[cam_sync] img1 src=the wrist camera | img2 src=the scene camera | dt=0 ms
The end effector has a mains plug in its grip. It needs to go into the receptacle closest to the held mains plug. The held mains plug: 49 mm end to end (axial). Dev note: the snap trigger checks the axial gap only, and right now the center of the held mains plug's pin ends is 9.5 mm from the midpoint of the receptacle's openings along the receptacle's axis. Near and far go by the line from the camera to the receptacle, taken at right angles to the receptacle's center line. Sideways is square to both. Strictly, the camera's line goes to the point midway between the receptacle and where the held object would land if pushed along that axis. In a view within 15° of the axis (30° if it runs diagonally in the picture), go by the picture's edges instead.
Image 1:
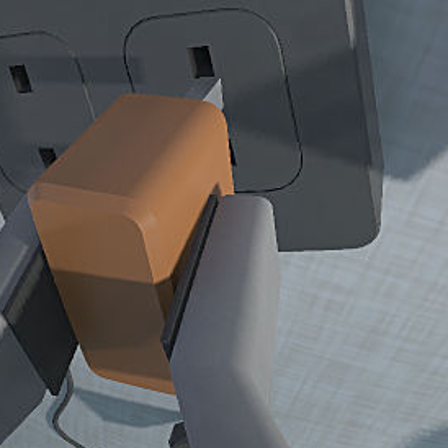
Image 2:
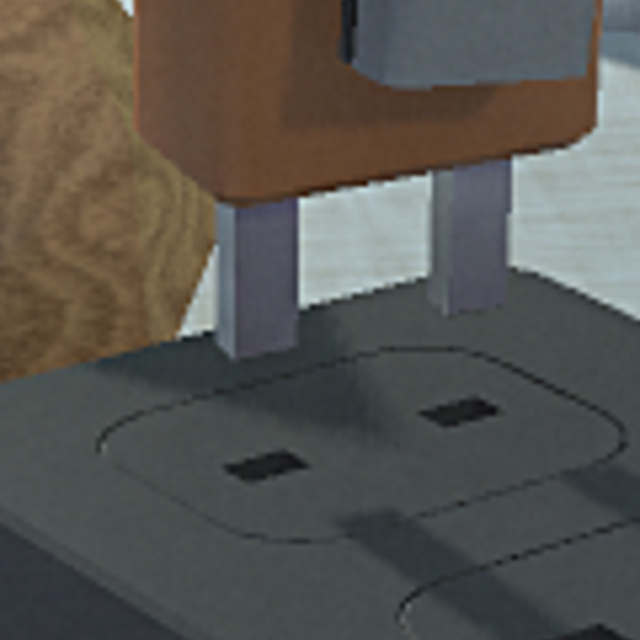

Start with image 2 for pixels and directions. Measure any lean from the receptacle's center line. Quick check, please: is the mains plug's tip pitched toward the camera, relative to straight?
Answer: No

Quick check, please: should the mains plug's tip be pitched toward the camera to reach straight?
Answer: Yes

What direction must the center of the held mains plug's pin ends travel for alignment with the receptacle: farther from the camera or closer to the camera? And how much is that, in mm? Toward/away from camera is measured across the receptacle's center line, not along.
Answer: Closer, 4.1 mm

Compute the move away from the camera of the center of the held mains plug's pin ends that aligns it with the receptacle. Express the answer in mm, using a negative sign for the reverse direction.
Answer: -4.1

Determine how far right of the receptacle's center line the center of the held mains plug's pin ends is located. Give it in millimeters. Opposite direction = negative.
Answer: -0.2

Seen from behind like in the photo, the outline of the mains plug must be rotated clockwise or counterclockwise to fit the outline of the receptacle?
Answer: counterclockwise

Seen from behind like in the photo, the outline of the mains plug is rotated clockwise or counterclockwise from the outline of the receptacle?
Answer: clockwise

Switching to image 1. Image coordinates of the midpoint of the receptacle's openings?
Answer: (212, 109)

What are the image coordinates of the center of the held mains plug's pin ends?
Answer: (218, 140)

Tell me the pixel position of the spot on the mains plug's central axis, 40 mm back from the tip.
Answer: (134, 269)

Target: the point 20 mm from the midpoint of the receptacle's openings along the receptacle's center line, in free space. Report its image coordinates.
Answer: (184, 159)

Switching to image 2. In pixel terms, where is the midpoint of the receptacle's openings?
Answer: (365, 438)

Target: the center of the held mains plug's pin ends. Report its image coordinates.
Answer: (362, 327)

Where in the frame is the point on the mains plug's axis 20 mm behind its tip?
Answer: (368, 128)

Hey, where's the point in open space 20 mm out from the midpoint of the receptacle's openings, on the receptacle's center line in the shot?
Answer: (364, 235)

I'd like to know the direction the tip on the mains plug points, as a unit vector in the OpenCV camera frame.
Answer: [-0.07, 0.90, 0.43]

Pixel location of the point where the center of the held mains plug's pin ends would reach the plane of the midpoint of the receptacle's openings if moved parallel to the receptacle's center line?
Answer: (363, 422)

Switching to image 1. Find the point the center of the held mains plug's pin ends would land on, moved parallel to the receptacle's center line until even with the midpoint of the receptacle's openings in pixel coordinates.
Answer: (229, 117)
